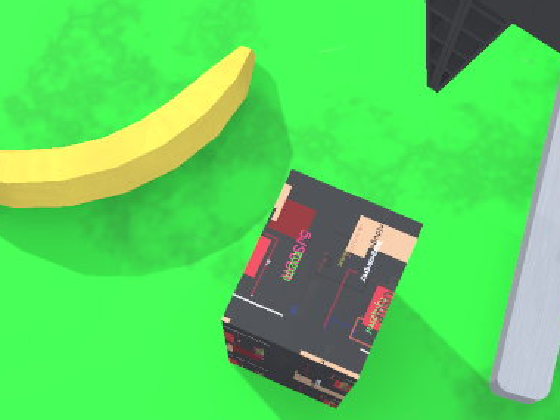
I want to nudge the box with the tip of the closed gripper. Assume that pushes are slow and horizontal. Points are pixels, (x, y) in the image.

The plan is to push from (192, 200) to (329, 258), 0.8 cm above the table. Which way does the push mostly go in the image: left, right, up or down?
right

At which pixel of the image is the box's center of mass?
(316, 300)

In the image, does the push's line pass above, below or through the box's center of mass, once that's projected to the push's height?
Above it

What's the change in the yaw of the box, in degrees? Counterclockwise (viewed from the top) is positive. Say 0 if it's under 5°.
-44
